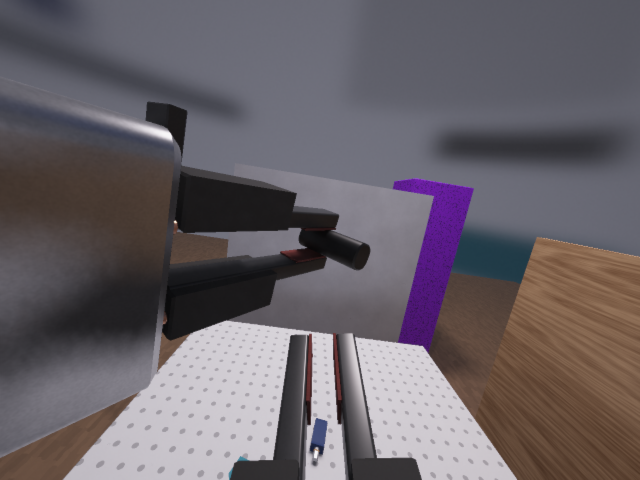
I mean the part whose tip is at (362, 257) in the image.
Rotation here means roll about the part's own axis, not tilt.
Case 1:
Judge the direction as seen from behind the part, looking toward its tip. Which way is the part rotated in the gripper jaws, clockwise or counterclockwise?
counterclockwise

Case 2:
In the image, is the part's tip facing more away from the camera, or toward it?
toward
